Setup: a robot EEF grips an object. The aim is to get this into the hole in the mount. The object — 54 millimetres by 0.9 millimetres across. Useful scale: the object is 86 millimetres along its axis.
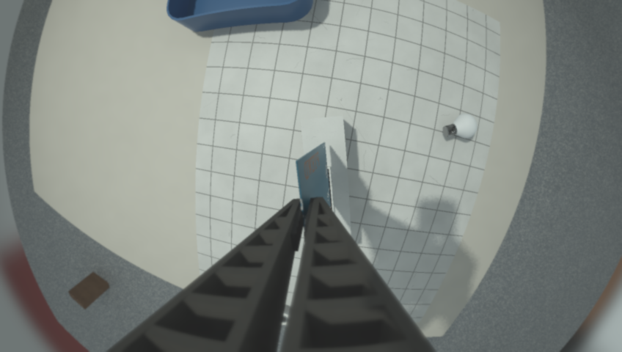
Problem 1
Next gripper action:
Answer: Tilt the object's rear end 8 degrees right, pivoting on its leading end. Shift the object 2 mm right and 24 mm away from the camera. Then guide it straight in.
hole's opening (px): [330, 199]
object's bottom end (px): [327, 174]
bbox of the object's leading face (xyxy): [324, 143, 330, 203]
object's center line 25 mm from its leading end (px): [322, 182]
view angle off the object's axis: 16 degrees
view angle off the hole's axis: 19 degrees
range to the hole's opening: 20.5 cm
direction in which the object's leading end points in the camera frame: [0.20, -0.24, 0.95]
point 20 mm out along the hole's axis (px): [331, 207]
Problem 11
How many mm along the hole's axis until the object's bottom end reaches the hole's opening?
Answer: Hard to tell at this size: roughly 1 to 23 mm. A closer look would settle it.
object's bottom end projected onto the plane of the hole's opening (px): [327, 172]
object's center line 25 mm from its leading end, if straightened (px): [327, 182]
